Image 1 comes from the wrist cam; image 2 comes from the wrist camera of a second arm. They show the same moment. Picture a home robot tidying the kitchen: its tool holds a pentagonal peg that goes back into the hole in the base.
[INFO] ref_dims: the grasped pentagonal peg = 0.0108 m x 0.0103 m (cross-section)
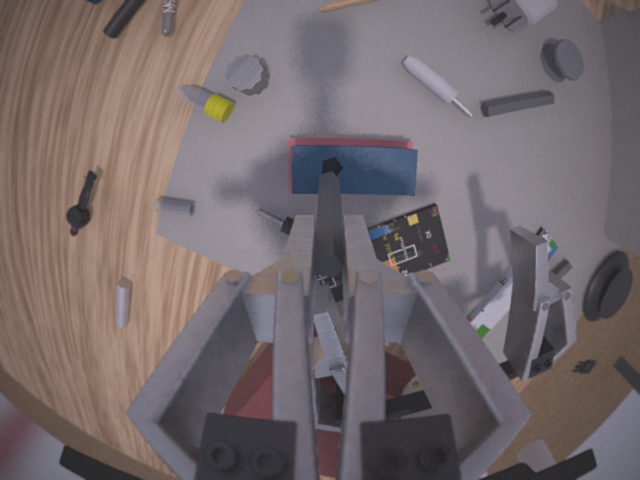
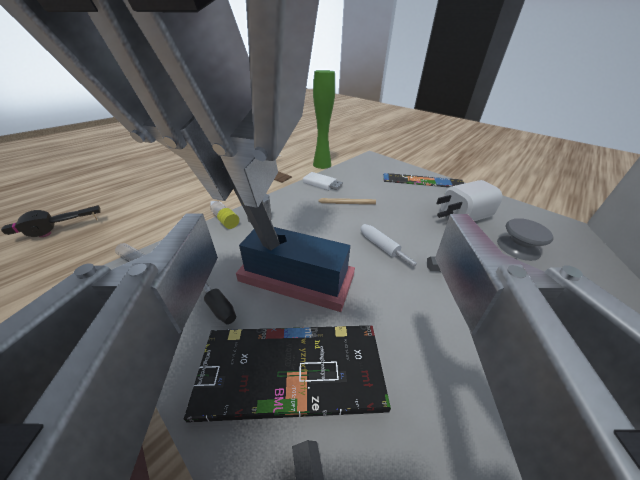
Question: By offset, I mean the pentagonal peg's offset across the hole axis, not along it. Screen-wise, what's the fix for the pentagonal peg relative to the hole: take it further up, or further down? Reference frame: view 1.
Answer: Take it further up on the screen.
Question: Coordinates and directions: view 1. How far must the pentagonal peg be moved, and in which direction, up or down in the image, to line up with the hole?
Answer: 6.5 mm up
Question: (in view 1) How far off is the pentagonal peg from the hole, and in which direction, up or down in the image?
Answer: 6.5 mm down
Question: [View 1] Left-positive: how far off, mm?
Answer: 1.5 mm
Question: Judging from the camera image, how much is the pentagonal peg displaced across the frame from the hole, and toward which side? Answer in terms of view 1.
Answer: 1.5 mm toward the left
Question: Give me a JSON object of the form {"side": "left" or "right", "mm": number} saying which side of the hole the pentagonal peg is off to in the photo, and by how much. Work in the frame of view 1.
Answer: {"side": "left", "mm": 1.5}
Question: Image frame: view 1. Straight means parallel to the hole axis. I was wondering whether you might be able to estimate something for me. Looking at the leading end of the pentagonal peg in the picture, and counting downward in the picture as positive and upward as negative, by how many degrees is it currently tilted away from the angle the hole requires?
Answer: -19°
